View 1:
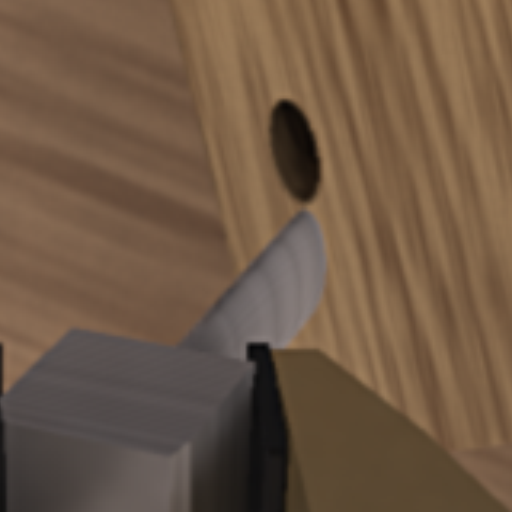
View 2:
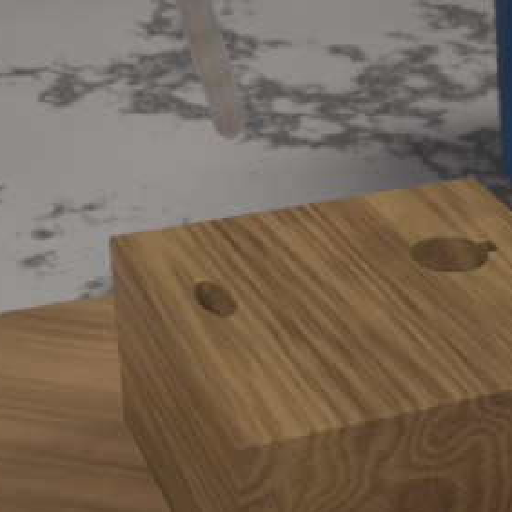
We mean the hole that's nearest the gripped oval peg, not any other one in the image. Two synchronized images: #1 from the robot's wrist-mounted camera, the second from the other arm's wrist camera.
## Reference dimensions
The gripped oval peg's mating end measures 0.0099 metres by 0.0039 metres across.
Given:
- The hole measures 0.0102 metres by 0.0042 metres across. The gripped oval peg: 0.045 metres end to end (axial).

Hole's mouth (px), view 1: [294, 151]
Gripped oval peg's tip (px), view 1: [304, 263]
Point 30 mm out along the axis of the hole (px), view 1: [268, 275]
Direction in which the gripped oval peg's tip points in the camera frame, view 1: [0.42, -0.33, 0.85]
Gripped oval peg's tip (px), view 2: [229, 121]
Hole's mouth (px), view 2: [214, 297]
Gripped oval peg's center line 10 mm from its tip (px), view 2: [206, 42]
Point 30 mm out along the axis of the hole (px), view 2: [206, 71]
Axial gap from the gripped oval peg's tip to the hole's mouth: 24.2 mm
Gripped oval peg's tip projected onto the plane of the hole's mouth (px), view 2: [234, 300]
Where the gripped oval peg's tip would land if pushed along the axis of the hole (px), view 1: [321, 165]
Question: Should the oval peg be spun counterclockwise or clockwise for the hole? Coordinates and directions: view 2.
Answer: Counterclockwise
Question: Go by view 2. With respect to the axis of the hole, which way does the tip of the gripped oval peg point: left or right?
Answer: Right
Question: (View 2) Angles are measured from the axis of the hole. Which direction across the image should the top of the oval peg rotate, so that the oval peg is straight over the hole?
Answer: Right
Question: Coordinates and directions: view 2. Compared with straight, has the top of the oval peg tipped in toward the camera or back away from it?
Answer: It has tipped 3 degrees in toward the camera.
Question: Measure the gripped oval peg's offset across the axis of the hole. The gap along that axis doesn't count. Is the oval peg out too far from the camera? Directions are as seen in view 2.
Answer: No
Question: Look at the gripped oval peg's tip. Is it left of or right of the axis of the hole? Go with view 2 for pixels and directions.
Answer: Right
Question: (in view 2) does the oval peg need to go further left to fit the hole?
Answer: yes
